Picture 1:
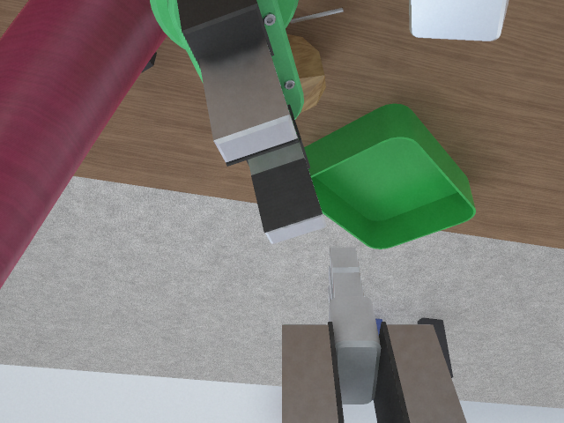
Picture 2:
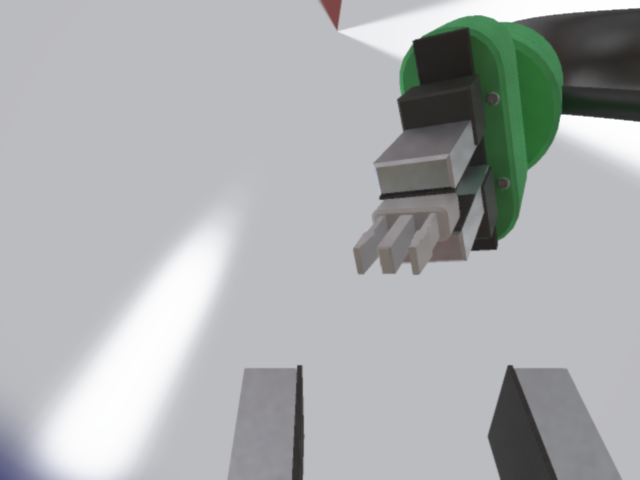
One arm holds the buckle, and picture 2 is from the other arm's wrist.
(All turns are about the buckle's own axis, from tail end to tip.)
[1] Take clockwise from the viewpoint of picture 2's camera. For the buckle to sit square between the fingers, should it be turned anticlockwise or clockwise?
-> Anticlockwise

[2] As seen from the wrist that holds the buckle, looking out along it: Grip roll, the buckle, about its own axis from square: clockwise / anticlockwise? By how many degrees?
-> Anticlockwise, 2°

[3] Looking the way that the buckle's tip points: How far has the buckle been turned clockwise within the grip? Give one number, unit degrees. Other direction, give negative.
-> -2
